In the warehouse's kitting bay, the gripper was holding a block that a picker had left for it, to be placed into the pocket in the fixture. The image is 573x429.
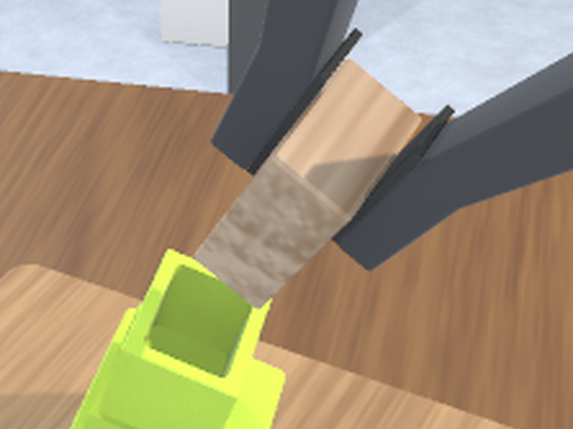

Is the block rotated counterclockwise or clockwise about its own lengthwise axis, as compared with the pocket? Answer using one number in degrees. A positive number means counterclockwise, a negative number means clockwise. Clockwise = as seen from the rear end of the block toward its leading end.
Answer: -11
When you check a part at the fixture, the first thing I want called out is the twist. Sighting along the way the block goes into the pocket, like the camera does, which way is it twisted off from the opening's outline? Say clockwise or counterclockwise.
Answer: clockwise
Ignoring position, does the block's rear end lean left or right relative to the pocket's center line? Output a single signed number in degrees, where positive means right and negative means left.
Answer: 9
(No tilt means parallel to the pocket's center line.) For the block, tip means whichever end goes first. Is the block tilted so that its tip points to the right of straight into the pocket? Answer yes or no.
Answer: no
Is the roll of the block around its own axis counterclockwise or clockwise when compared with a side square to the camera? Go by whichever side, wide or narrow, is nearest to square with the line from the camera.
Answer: Counterclockwise
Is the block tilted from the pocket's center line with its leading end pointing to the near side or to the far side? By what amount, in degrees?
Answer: Far side, 20°
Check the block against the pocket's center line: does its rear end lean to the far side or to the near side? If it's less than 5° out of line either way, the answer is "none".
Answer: Near side
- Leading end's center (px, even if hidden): (259, 240)
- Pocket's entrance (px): (201, 319)
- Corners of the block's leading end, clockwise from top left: (261, 174), (319, 222), (256, 308), (195, 258)
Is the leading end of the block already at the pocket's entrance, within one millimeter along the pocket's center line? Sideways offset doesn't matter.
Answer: No
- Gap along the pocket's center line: 28 mm
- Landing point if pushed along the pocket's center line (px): (220, 323)
